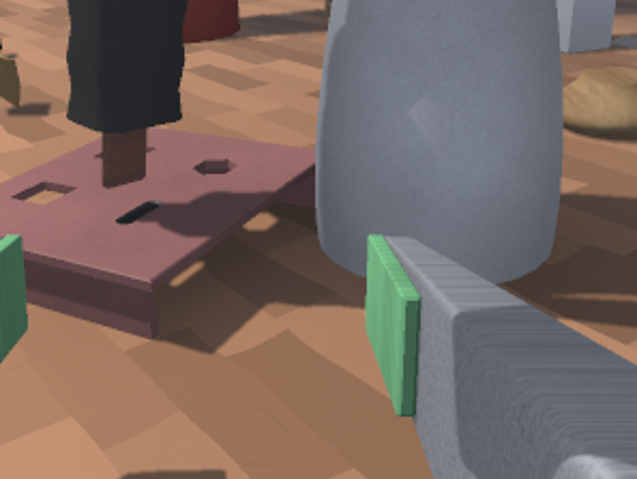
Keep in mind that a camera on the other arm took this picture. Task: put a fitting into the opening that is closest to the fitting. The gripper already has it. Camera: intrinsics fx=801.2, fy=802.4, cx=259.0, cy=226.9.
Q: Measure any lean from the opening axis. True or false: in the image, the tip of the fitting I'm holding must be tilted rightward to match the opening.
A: True

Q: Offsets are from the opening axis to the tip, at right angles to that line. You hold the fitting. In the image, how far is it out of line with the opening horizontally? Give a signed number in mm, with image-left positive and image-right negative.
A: +2.8 mm

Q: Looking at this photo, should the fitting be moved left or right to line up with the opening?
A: It should be moved right.

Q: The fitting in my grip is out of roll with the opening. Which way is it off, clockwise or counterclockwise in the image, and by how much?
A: Clockwise, by 11°.

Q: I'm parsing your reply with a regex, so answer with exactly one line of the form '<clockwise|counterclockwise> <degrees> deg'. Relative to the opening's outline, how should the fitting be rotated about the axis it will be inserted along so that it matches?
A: counterclockwise 11 deg

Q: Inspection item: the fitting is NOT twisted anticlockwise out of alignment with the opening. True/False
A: True
